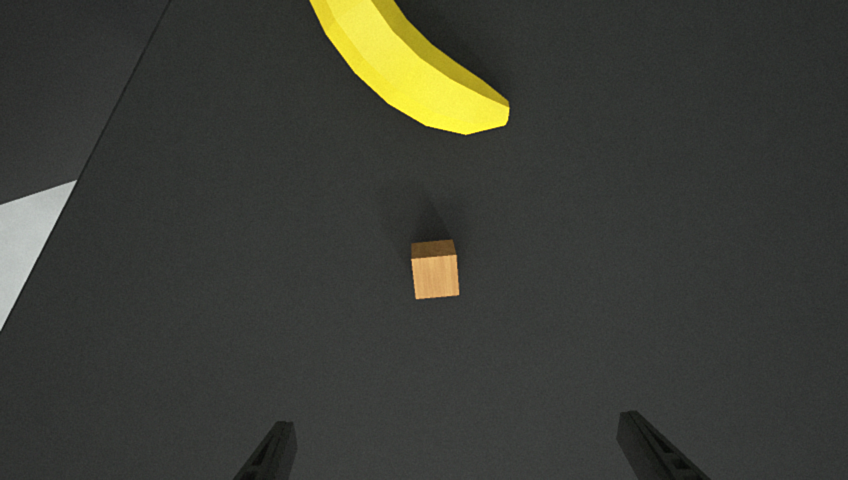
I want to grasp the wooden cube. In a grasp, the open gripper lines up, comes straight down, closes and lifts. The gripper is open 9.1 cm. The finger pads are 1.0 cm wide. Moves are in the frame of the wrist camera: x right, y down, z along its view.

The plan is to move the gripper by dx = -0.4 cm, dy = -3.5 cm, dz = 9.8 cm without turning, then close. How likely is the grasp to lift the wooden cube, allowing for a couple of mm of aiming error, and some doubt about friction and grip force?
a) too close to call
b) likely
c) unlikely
b
